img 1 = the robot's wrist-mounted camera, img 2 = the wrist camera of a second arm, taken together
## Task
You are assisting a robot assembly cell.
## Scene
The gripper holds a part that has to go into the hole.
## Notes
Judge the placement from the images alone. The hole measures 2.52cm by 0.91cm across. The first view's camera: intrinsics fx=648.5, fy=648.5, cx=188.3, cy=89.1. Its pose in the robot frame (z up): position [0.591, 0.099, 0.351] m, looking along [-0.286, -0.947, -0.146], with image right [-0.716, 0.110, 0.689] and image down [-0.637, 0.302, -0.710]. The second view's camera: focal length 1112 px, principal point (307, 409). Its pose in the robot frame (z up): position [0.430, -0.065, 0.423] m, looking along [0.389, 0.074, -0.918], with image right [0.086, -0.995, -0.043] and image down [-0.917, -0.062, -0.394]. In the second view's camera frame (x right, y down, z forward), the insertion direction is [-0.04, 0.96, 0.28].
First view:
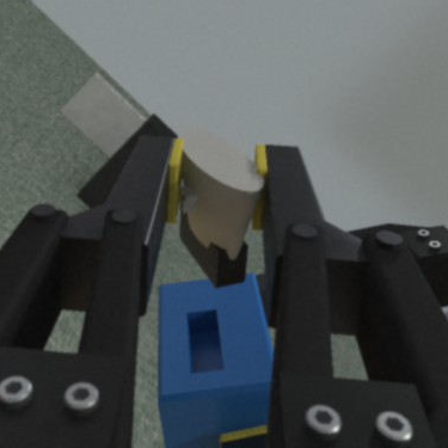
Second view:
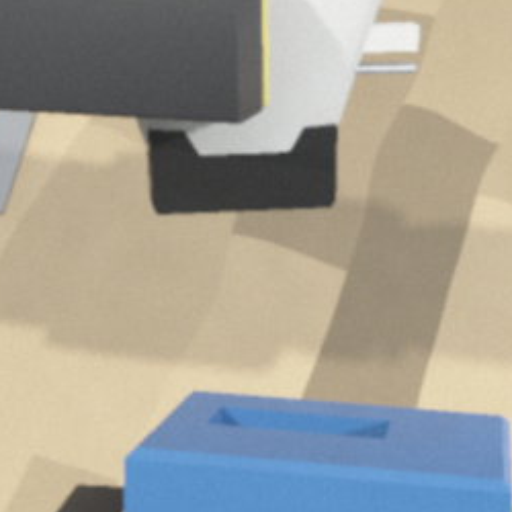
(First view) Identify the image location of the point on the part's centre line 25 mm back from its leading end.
(216, 171)
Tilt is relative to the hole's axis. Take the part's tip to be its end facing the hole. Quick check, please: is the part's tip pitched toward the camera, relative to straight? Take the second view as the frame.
No
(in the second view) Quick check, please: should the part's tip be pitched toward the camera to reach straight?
Yes
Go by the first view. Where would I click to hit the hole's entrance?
(204, 339)
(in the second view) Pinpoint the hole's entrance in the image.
(300, 422)
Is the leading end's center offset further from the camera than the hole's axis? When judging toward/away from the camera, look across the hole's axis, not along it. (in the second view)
No
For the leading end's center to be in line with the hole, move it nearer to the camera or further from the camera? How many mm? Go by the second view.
Further, 3 mm
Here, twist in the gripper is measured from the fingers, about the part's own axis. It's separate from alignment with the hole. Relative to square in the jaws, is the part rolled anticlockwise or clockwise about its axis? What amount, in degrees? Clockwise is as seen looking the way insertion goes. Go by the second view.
Anticlockwise, 26.4°
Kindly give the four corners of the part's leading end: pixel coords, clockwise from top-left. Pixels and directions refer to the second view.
(153, 199), (320, 193), (331, 207), (157, 215)
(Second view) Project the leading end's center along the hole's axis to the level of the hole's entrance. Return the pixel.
(236, 426)
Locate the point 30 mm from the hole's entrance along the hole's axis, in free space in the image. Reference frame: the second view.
(308, 209)
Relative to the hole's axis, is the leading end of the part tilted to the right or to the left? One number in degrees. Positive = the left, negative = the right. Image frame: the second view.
-1.9
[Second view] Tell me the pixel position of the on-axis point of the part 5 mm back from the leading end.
(241, 166)
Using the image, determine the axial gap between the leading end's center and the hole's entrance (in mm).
31 mm
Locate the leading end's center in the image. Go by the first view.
(210, 260)
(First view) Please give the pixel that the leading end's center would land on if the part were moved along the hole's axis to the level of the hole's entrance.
(222, 357)
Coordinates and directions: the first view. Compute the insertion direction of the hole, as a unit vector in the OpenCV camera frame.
[0.12, 0.94, 0.31]
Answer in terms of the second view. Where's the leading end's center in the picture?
(241, 203)
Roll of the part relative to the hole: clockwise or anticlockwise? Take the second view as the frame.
Anticlockwise
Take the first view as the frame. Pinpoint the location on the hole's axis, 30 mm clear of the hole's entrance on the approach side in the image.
(191, 247)
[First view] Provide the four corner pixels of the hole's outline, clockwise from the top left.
(186, 313), (216, 309), (224, 369), (189, 373)
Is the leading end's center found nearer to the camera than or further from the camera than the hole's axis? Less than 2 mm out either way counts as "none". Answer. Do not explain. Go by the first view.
Nearer
